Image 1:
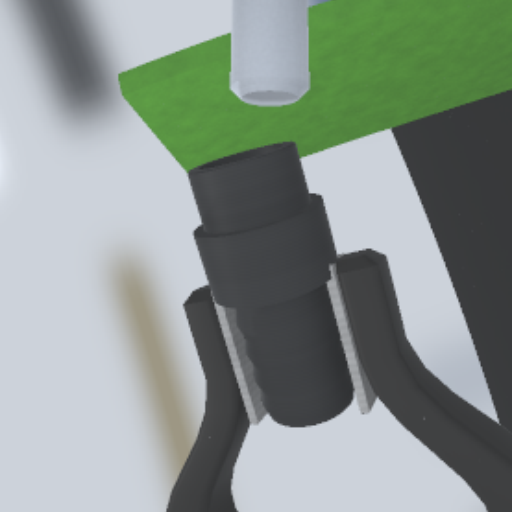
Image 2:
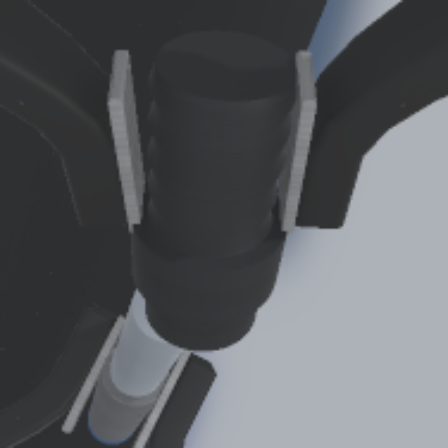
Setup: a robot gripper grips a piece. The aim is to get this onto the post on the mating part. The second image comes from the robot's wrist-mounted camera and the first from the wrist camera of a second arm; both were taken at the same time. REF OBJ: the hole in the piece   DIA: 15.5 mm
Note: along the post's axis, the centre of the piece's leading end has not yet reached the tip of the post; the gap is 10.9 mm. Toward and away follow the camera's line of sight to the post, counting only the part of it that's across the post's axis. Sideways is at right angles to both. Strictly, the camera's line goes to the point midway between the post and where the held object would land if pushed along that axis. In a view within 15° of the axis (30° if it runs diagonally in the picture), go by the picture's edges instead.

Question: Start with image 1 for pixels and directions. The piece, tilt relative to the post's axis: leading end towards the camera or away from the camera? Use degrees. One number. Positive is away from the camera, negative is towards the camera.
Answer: -15
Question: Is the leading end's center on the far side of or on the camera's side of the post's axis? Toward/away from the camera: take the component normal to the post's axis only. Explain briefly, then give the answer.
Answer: Image 1: leading end at (240,156), post at (269,98)
Image 2: leading end at (200,307), post at (170,304)
Let g be the gap along the axis, d the offset away from image 1's camera, and s the offset to the right in image 1
s ≈ -5.1 mm
In image 1 it looks 10.0 mm out along the axis: 0.96 g + 0.27 d + 0.01 s = 10.0
In image 2 it looks 1.9 mm out along the axis: 0.35 g + 0.94 d + 0.03 s = 1.9
Solving: g = 11.0 mm, d = -1.9 mm
Final answer: Camera's side
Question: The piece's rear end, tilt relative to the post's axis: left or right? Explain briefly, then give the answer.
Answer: Leading end at (240,156)
50 mm back along its center line: (311,400)
If it were straight, that would be at (241,438)
The difference has a component of 72.5 px right
At about 5.34 px/mm, that's 72.5 / 5.34 = 13.6 mm
Its rear end leans asin(13.6 / 50) = 16° that way, so its leading end points left
Final answer: Right
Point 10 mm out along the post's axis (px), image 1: (269,153)
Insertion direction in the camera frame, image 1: [0.00, -1.00, 0.08]
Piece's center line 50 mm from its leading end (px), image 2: (226,64)
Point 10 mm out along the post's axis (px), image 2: (179,287)
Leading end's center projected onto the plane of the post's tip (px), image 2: (189,324)
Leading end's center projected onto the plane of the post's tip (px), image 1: (241,95)
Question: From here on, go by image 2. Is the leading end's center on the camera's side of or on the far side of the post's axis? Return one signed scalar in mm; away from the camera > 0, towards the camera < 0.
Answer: -1.7
